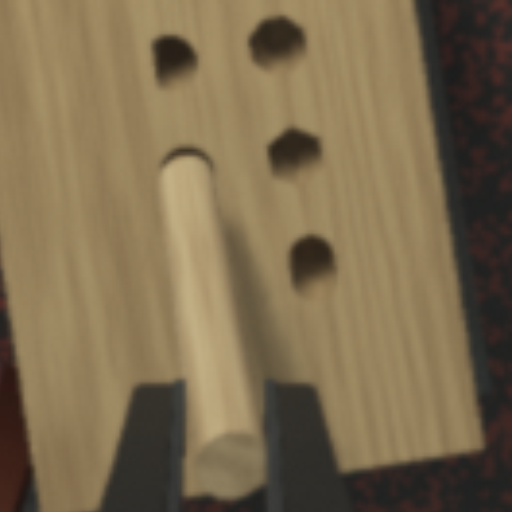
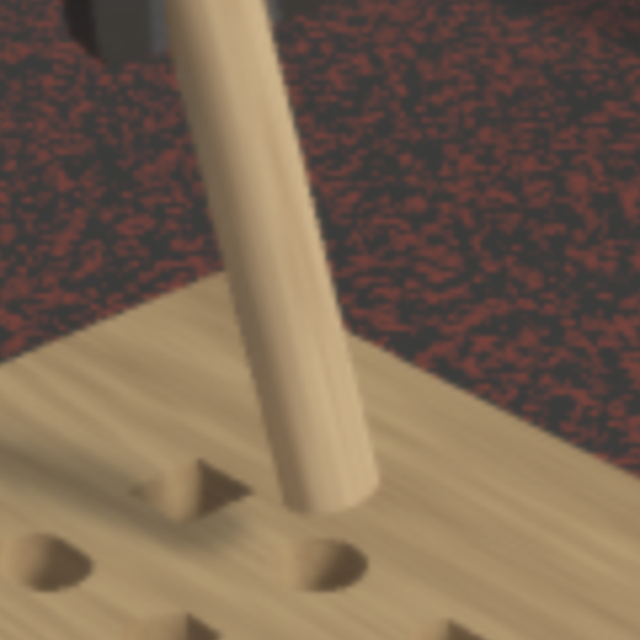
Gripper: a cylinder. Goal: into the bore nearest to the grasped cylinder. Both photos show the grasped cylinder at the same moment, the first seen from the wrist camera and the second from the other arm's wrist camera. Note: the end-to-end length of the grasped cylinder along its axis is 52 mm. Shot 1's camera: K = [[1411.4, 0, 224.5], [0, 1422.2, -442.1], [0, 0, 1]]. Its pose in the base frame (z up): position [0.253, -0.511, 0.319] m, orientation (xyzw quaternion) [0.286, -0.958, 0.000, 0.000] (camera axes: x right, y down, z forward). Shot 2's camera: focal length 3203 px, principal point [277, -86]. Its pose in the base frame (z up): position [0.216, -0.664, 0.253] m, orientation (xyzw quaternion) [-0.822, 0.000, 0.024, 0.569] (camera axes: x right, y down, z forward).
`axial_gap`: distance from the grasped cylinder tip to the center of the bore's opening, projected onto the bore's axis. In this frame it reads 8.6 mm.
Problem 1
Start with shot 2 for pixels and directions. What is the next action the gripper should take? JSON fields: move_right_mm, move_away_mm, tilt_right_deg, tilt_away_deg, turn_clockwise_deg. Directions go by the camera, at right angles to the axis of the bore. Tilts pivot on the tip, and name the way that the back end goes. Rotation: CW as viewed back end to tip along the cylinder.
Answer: {"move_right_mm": -1.3, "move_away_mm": 2.3, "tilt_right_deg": 11, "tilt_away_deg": -4, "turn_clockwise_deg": 0}
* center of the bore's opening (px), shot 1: [187, 174]
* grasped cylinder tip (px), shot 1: [186, 182]
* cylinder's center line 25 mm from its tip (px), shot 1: [205, 296]
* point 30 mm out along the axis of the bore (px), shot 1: [181, 275]
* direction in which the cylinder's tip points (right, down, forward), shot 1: [-0.12, -0.15, 0.98]
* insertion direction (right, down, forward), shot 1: [0.00, 0.00, 1.00]
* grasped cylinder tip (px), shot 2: [330, 489]
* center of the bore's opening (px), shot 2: [318, 565]
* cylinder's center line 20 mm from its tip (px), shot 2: [277, 271]
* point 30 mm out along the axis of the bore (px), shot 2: [305, 245]
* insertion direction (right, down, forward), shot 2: [0.04, 0.94, 0.35]
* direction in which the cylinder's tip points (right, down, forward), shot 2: [0.22, 0.93, 0.28]
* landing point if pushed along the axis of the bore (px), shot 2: [334, 579]
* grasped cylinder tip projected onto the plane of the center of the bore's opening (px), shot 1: [187, 156]
